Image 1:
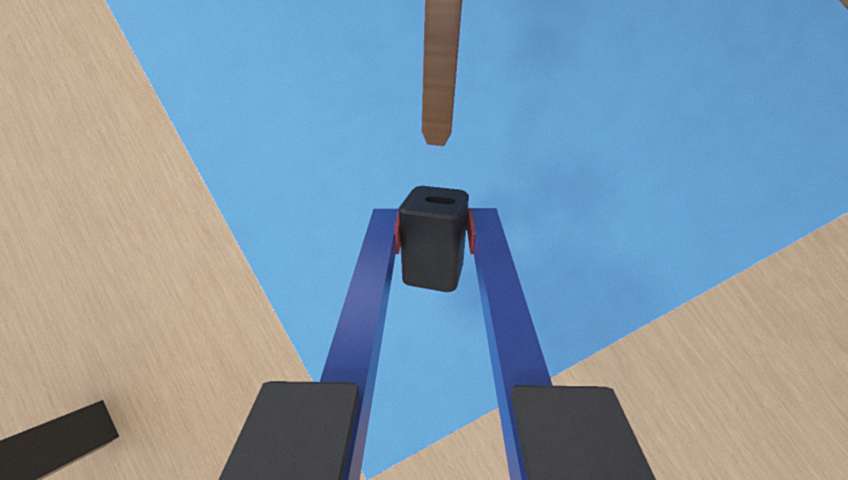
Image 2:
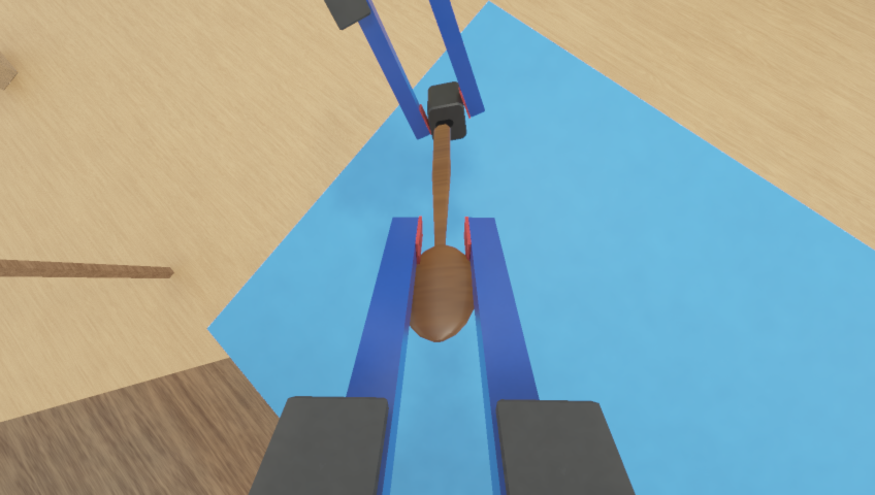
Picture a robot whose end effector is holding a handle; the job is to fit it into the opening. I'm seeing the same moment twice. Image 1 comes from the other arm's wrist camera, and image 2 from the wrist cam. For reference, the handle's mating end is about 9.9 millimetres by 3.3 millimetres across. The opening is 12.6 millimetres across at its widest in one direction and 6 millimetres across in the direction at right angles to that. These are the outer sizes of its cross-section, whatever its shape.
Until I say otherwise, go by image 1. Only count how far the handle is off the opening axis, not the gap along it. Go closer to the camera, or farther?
Farther.

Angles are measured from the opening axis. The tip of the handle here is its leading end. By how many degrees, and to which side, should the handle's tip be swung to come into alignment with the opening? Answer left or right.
2 degrees, right

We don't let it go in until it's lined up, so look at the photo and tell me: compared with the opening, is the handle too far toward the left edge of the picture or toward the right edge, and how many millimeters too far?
Toward the left edge, 2 mm
